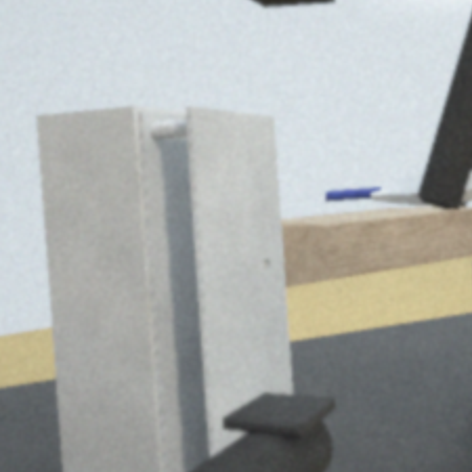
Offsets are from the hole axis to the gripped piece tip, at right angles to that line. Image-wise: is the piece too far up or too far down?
Too far up
